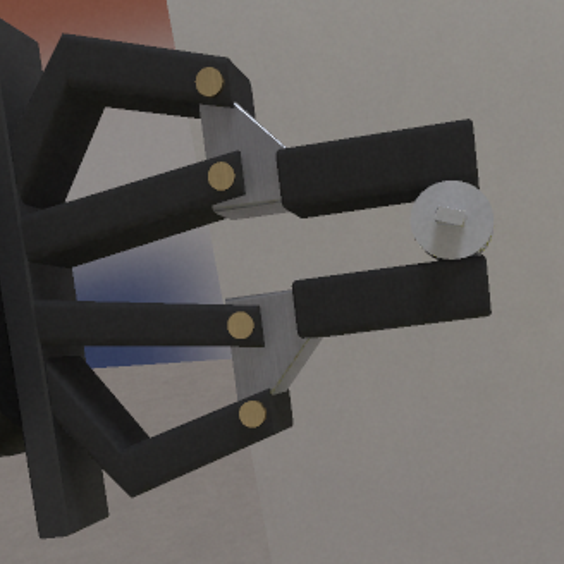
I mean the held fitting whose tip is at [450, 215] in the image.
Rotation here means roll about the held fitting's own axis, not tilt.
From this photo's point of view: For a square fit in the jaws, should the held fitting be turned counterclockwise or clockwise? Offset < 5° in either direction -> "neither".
counterclockwise
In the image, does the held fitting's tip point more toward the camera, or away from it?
toward
